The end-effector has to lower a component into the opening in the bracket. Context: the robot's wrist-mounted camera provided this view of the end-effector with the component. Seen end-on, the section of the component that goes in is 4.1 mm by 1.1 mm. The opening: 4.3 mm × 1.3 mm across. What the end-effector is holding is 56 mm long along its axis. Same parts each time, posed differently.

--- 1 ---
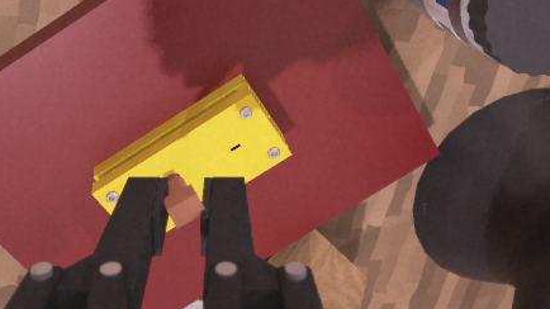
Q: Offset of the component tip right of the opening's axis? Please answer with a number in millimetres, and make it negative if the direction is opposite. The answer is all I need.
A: -26
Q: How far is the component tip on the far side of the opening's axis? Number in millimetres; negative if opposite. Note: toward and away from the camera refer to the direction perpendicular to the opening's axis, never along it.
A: -8
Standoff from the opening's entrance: 21 mm

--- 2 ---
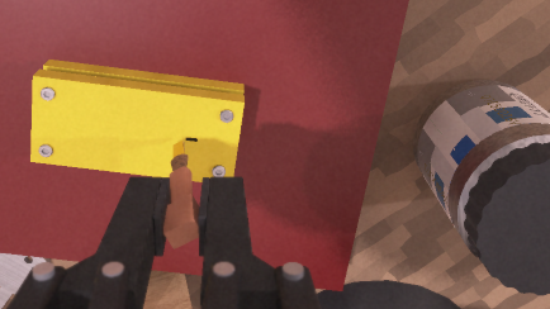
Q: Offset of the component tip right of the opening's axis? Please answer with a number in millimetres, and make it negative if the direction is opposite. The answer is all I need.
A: -4
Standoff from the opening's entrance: 4 mm

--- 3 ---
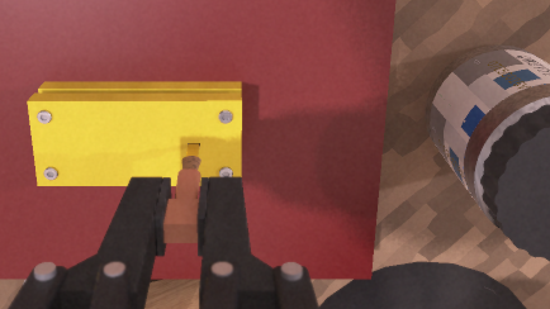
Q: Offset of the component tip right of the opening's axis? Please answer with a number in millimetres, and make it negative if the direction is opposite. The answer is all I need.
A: 0
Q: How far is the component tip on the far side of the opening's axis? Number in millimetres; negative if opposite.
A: 0
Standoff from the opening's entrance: 0 mm

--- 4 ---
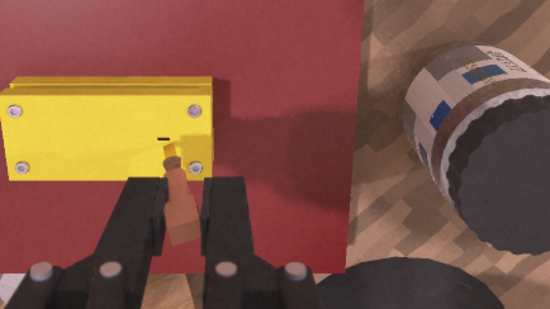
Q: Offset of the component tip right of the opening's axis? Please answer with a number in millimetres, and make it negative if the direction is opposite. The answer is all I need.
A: 2
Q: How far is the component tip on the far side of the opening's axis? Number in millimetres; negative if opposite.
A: 1
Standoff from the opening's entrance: 3 mm
